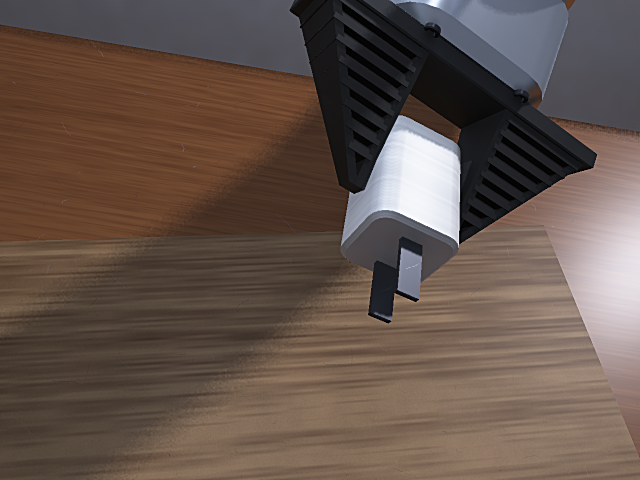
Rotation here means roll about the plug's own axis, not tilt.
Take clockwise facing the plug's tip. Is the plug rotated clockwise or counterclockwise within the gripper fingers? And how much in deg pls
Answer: 6 deg counterclockwise

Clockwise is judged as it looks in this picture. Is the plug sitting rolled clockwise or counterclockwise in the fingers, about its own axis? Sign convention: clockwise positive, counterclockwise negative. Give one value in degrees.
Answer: -6

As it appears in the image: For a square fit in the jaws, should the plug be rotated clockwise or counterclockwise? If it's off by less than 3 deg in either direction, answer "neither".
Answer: Clockwise

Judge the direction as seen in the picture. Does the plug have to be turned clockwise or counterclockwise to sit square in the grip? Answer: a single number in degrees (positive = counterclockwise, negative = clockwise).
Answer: -6
